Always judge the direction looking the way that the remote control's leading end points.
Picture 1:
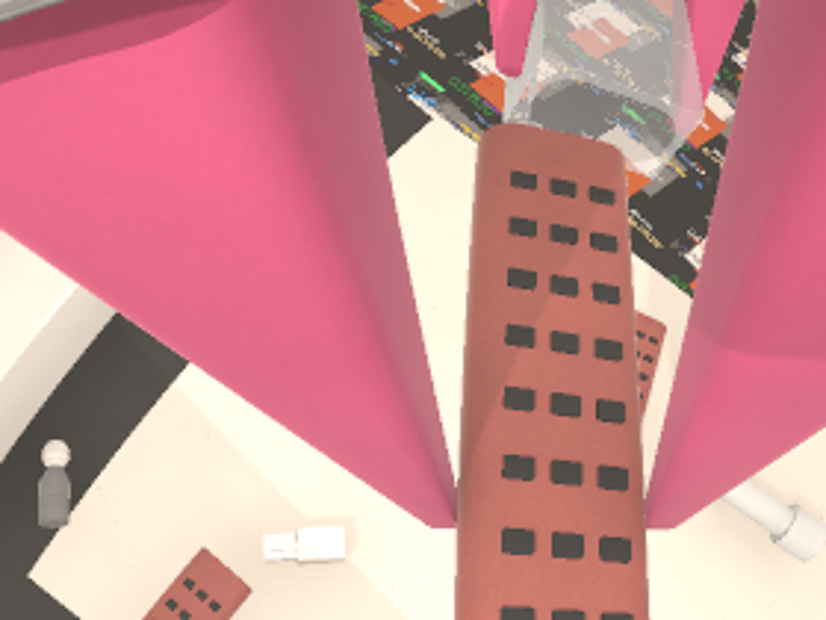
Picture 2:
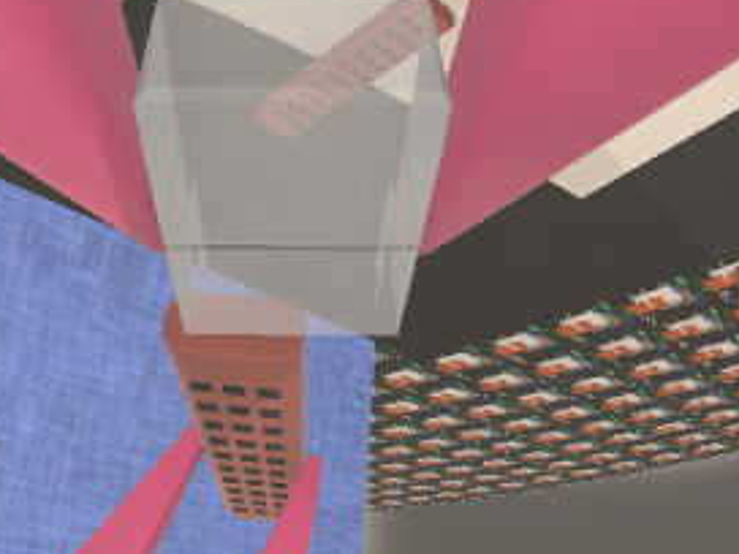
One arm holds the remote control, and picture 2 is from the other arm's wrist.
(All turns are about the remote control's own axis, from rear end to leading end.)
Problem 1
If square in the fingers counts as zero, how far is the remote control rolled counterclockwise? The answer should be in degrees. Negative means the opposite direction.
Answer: -17
